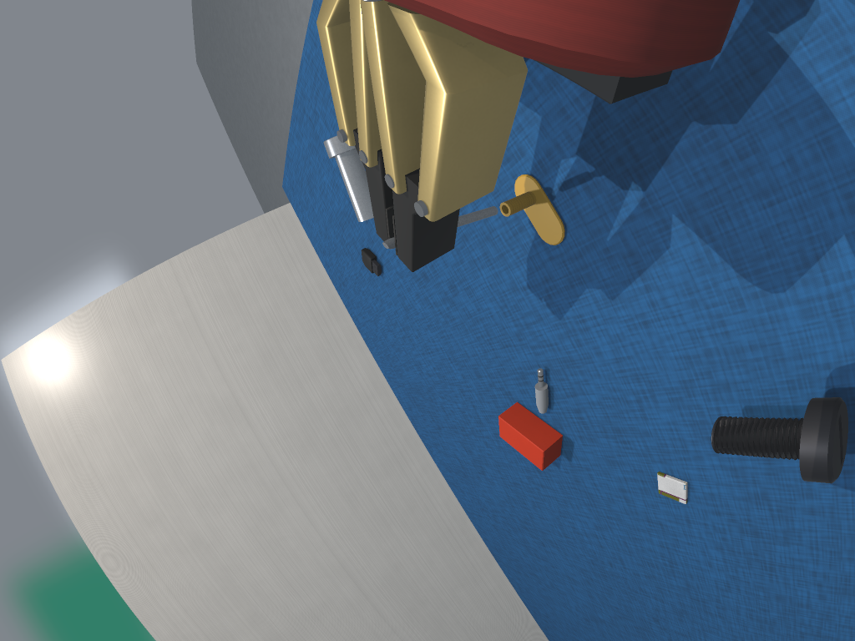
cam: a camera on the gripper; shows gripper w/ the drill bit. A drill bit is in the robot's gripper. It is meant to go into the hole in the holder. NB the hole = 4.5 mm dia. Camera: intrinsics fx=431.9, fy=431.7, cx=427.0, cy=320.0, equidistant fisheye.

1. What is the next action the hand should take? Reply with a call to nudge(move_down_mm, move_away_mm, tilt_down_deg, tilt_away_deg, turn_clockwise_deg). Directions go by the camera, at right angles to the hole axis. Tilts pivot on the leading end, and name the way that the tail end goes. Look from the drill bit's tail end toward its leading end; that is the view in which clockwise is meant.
nudge(1.5, 3.5, 5, 7, 0)

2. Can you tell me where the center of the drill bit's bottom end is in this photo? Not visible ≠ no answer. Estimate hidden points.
(495, 210)

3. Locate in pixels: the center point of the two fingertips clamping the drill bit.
(414, 239)

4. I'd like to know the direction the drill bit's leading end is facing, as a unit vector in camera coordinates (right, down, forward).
[0.78, -0.37, 0.51]

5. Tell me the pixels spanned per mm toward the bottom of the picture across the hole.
2.2

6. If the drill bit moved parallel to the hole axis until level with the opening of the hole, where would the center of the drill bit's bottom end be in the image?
(508, 204)

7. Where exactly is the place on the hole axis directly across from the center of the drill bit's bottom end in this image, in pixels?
(492, 215)

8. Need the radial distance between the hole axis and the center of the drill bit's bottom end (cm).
0.38
